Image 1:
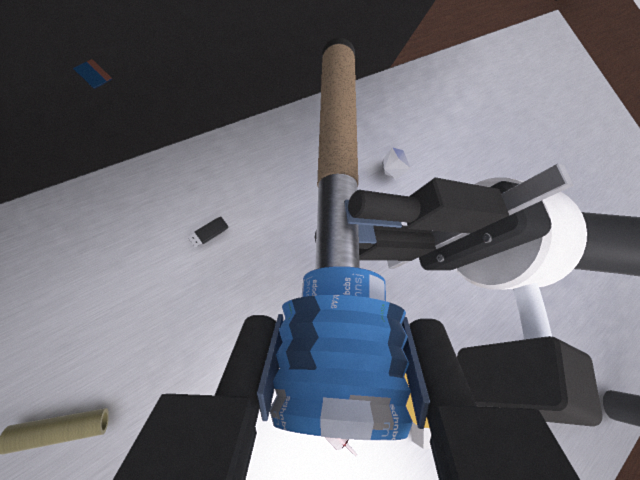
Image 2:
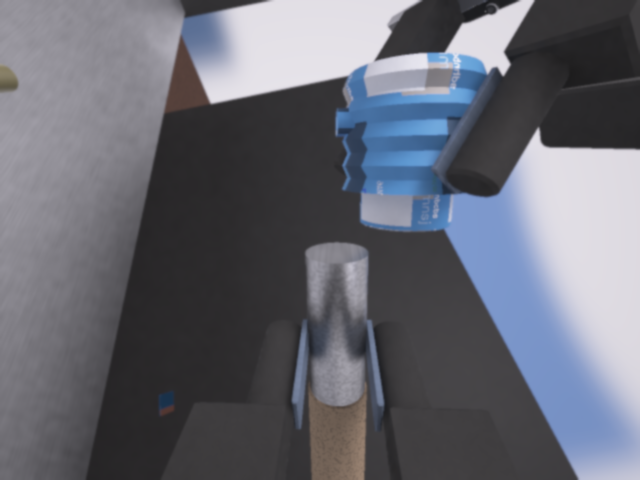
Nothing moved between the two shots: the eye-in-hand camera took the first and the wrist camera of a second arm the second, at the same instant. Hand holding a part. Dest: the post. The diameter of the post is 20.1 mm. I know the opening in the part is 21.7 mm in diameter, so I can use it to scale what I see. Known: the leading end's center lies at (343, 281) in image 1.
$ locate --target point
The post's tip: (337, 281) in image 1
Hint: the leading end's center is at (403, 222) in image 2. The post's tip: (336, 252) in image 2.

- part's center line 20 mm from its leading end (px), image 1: (341, 339)
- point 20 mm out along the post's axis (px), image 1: (336, 328)
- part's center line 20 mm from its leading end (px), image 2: (407, 161)
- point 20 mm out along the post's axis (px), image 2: (336, 189)
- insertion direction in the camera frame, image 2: [0.02, 0.96, 0.28]
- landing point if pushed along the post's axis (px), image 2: (402, 242)
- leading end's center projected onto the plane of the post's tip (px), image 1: (343, 261)
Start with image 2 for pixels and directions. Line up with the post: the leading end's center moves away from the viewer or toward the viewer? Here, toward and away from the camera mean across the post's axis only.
toward
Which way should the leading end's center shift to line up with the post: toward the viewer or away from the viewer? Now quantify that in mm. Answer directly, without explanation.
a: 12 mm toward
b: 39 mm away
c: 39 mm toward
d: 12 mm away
a
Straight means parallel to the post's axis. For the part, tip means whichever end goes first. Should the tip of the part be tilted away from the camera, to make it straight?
Yes
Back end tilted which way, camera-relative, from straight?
Away from the camera.
